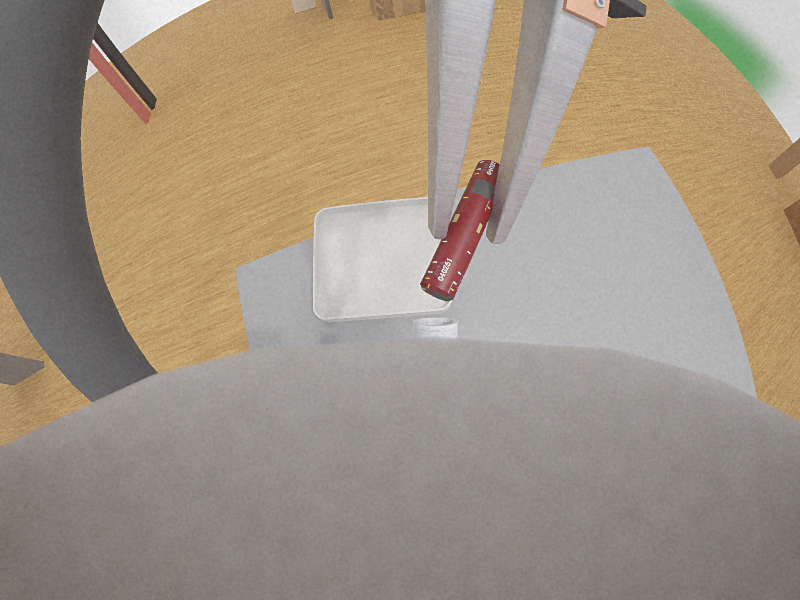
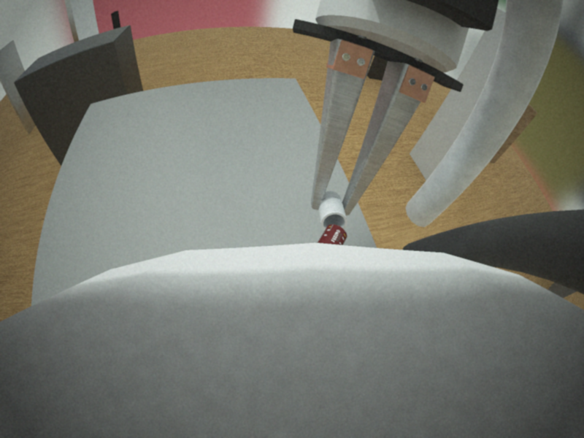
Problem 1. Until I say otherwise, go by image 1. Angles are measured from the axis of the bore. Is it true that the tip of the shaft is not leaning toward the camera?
No
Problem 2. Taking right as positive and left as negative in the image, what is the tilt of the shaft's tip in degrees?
-25°
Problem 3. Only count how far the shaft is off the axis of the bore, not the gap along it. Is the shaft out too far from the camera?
No
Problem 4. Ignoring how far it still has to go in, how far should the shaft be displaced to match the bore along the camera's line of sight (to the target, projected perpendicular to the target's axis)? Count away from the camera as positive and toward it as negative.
+1.8 mm
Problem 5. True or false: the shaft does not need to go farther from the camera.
False
